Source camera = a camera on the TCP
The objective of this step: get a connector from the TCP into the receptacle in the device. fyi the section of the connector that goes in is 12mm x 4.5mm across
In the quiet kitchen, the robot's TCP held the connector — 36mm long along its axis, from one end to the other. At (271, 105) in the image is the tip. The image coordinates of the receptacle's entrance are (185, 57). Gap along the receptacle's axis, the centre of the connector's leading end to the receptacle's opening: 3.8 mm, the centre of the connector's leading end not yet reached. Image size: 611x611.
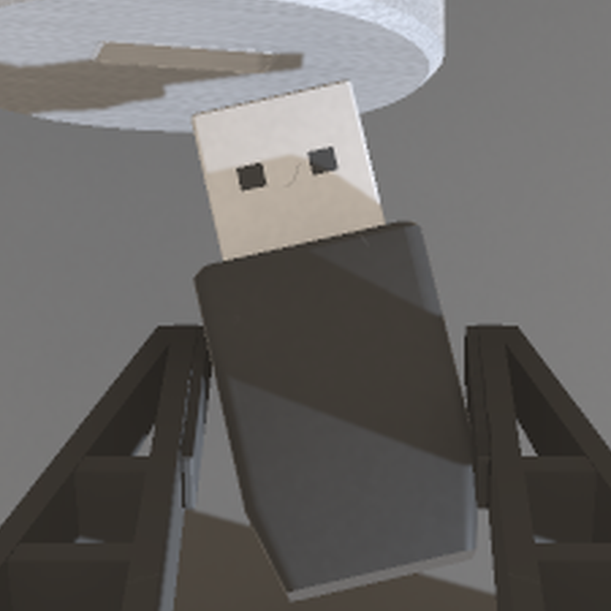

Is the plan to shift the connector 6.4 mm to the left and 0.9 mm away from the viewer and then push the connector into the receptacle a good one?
No. Swing the connector's tail end 13 deg to the left and 4 deg away from the viewer, pivoting on its tip. Twist it 15 deg clockwise, as seen from its tail end. Then make that move, and slide it straight in.
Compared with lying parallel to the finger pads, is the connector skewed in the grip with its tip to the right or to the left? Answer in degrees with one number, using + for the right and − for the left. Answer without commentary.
-13
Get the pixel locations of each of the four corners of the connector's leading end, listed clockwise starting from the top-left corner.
(189, 113), (350, 77), (350, 96), (194, 131)
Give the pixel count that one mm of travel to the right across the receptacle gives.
13.5
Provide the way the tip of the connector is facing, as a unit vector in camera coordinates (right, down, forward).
[-0.23, -0.95, 0.21]
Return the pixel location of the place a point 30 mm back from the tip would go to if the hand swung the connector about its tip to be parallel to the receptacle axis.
(268, 511)
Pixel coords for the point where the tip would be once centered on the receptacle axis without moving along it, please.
(184, 106)
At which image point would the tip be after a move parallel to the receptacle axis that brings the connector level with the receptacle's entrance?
(271, 55)
